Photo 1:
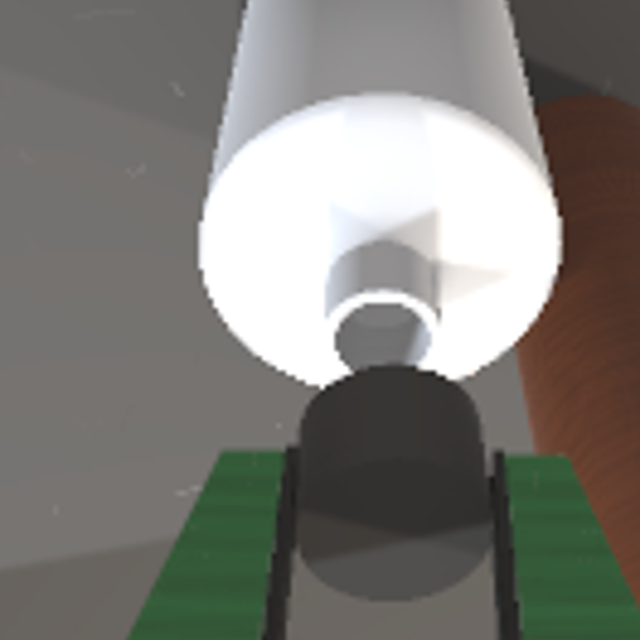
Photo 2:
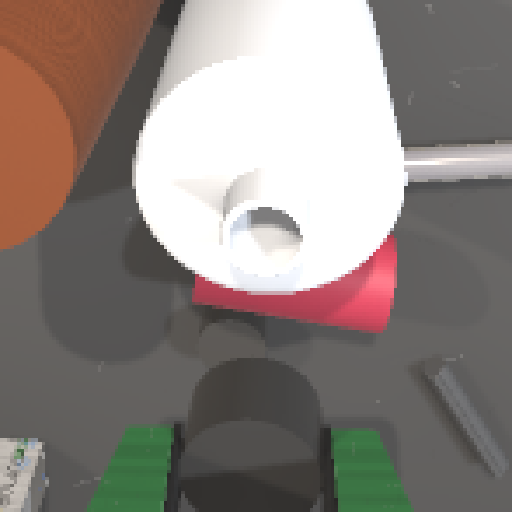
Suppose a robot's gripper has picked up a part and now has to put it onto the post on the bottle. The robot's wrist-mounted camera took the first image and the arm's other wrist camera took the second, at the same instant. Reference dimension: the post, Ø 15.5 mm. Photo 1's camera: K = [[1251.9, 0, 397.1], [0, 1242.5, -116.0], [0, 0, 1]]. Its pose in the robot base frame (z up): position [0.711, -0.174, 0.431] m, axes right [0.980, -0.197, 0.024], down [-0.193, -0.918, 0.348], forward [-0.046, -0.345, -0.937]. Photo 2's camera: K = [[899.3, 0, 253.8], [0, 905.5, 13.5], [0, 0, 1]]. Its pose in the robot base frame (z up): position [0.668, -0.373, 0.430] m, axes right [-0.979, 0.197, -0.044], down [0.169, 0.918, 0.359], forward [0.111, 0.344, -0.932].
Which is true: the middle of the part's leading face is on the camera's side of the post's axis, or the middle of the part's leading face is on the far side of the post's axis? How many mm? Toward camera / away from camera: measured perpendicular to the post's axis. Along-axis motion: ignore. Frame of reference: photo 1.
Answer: 11 mm to the camera's side
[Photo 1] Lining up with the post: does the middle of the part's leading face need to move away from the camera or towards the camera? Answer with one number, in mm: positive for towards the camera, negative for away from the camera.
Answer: -11
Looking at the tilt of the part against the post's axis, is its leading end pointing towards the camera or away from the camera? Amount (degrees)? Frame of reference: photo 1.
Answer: 2° towards
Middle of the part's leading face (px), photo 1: (390,432)
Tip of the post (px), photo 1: (382,340)
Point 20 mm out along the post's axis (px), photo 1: (385,459)
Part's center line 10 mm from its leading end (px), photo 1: (394,511)
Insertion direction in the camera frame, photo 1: [-0.02, -0.35, 0.94]
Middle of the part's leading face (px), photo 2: (255,410)
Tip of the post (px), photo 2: (265,239)
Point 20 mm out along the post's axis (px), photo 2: (261,318)
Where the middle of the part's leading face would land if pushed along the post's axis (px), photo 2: (262,291)
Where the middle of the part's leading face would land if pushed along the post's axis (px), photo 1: (386,271)
